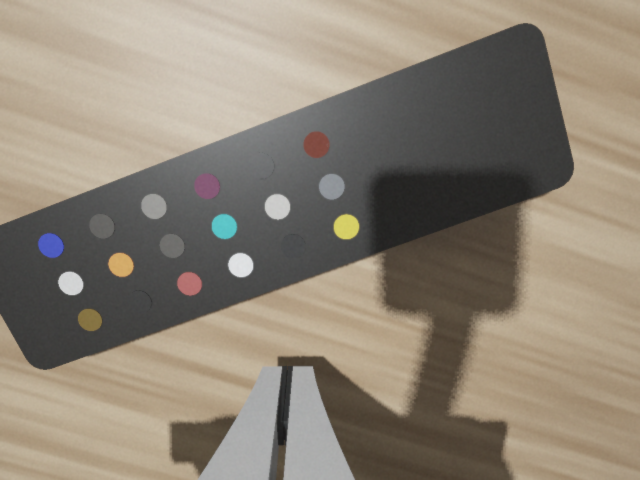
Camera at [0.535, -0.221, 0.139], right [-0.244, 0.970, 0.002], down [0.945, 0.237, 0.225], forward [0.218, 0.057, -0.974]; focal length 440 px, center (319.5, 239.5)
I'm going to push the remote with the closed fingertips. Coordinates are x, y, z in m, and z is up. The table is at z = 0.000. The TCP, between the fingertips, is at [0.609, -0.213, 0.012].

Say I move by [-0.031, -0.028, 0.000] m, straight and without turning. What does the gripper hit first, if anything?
The remote

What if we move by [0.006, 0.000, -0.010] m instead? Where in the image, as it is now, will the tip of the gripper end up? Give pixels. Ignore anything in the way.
[286, 376]
